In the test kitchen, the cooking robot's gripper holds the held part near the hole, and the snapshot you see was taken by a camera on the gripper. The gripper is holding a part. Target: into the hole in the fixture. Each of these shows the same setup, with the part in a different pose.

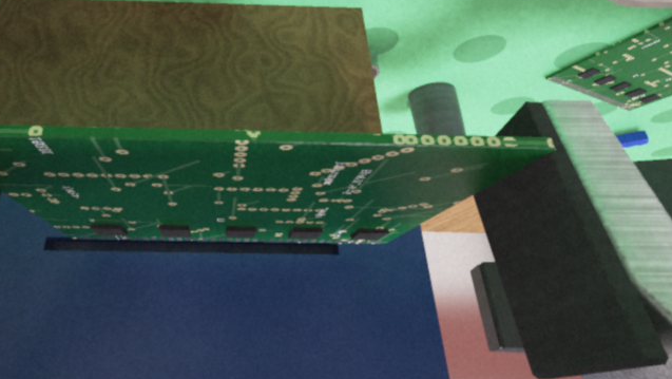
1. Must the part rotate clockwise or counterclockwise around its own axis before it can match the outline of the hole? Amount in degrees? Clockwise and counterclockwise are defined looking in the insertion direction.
0°

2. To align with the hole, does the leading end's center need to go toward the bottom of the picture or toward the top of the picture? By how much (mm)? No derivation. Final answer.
0.1 mm up

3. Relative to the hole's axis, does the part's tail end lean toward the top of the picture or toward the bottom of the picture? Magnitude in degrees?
1° down

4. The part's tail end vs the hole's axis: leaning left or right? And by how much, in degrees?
0°

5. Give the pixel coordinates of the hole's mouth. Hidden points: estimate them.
(193, 245)

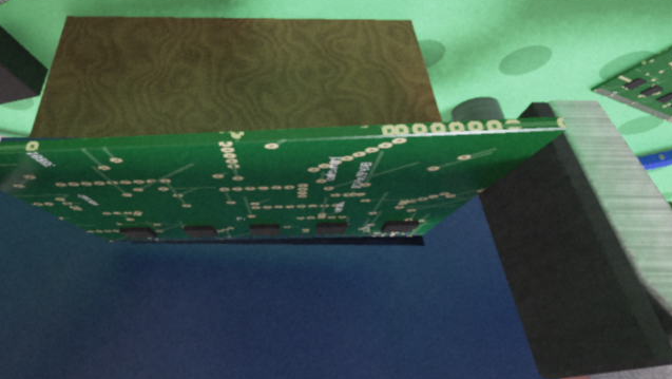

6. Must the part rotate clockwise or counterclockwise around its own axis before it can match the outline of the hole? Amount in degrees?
0°

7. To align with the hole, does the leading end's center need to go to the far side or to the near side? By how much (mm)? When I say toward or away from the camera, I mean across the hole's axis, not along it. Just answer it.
3.8 mm to the far side

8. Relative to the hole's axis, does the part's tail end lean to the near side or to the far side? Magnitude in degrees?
9° to the near side

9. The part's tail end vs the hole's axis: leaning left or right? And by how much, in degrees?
5° left

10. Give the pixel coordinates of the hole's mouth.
(277, 238)

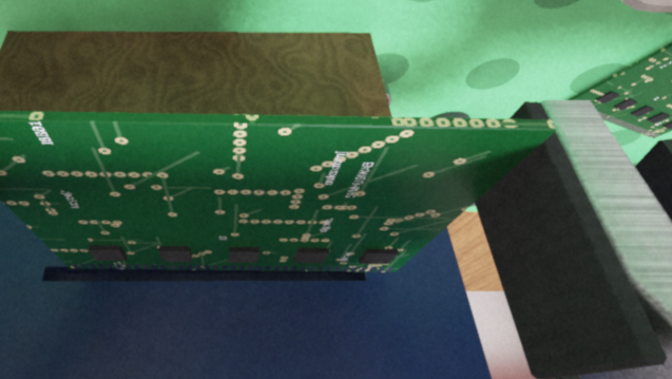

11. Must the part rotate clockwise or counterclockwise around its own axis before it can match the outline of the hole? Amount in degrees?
1° counterclockwise

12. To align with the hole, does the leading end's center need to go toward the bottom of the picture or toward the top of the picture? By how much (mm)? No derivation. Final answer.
0.4 mm down

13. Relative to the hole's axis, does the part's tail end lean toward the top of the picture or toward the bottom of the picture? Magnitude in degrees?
0°

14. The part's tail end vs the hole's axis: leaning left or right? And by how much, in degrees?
0°

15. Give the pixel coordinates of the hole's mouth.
(204, 273)

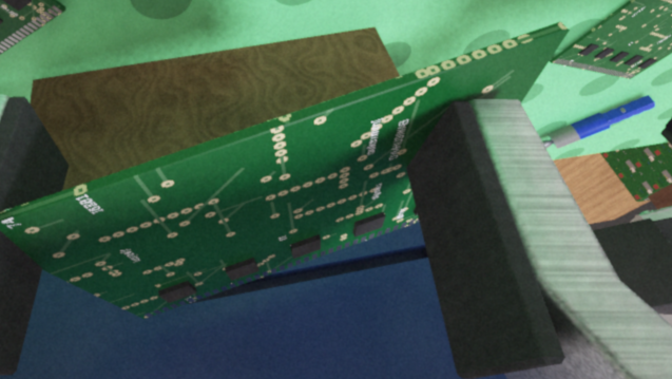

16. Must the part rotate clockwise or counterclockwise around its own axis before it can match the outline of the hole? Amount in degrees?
7° clockwise

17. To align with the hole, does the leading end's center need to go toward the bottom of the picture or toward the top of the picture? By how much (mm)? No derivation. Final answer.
0.2 mm up

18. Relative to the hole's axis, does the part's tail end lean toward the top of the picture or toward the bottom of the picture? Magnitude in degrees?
1° down

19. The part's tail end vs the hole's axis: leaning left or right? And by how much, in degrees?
7° left

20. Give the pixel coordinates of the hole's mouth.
(290, 277)

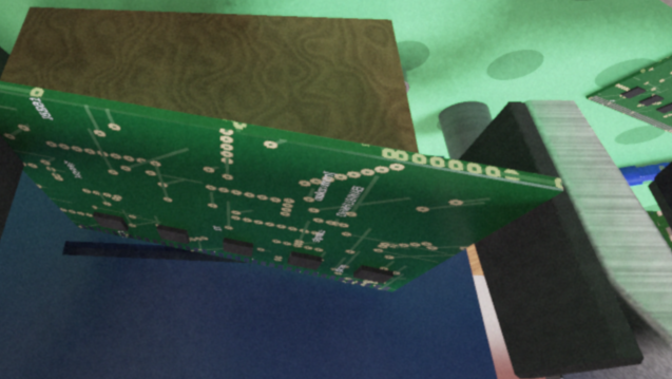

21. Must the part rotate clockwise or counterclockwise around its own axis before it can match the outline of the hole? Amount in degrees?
9° counterclockwise

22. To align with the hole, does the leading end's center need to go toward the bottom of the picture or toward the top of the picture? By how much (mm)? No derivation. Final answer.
1.4 mm up

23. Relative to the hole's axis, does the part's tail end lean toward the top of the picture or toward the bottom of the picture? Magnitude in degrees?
0°

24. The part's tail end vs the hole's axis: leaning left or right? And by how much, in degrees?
0°

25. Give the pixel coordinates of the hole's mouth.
(218, 254)

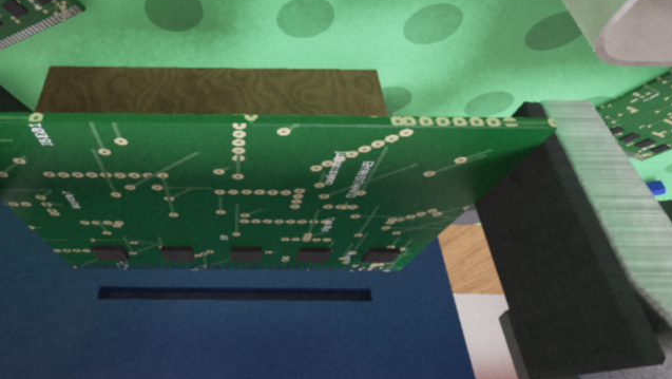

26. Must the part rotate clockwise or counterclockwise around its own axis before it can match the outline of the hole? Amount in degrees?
0°

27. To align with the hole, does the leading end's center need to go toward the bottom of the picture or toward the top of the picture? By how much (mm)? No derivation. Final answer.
0.0 mm

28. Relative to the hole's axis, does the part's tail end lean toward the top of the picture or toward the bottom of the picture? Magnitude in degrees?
0°

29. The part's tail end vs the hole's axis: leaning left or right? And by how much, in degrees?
0°

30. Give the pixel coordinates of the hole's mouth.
(235, 293)
